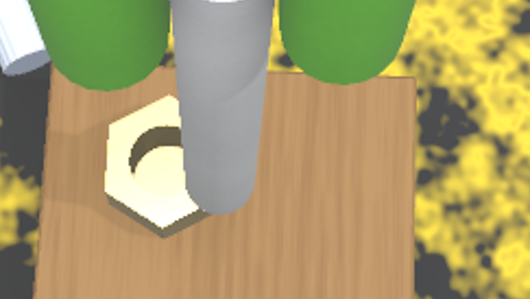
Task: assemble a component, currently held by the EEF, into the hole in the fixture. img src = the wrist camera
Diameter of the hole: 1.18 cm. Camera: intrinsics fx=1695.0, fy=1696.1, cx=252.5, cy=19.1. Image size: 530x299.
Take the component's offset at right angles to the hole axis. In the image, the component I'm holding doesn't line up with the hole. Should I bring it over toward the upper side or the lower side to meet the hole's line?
upper

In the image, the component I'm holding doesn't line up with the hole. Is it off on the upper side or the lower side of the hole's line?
lower

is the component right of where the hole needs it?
yes
